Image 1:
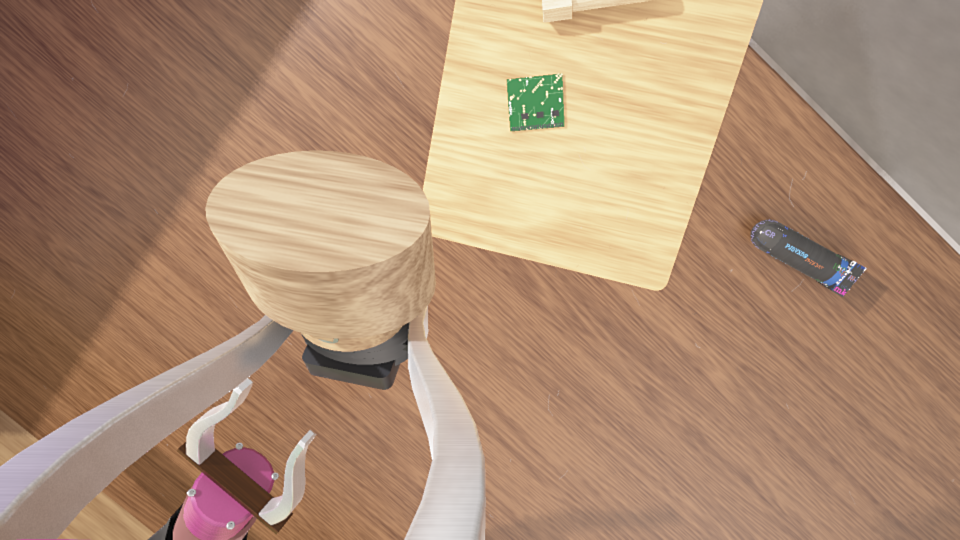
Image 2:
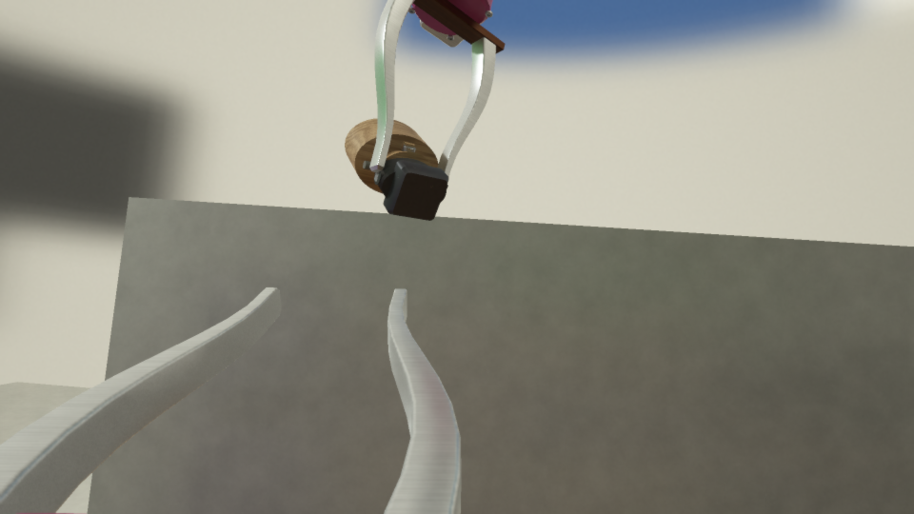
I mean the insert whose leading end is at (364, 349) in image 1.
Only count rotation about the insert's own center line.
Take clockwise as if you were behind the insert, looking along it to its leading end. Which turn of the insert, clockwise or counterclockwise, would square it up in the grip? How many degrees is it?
counterclockwise, 11.9°

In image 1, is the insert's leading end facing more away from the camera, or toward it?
away
